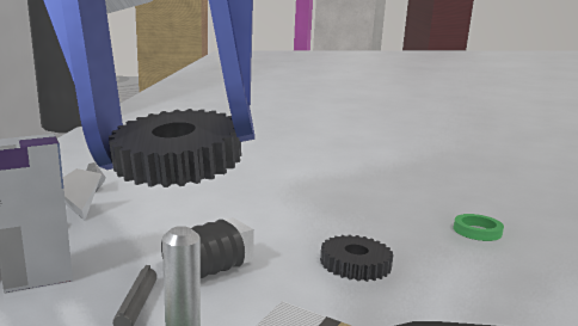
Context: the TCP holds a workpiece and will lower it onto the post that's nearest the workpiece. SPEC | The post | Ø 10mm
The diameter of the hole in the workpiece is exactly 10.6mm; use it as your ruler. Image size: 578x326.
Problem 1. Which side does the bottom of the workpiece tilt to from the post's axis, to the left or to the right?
right

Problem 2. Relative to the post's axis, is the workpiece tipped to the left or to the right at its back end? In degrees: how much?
left, 5°

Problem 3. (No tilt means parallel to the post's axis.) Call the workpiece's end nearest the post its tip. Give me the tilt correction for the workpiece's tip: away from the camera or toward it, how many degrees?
Toward the camera, 5°

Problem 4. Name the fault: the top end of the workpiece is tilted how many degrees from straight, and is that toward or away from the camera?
5 degrees toward the camera

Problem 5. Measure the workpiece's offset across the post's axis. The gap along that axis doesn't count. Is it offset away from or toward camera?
Toward

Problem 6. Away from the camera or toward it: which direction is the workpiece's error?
Toward the camera.
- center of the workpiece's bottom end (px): [176, 159]
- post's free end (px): [180, 230]
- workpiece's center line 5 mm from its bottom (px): [174, 140]
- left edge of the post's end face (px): [169, 231]
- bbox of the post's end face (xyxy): [169, 226, 192, 235]
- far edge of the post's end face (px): [180, 226]
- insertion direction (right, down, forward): [0.03, 0.94, 0.33]
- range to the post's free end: 14.2 cm
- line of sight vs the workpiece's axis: 67°
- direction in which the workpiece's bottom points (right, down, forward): [0.11, 0.90, 0.41]
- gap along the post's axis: 21.1 mm
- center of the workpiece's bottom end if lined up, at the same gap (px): [179, 154]
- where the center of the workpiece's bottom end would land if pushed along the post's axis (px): [178, 236]
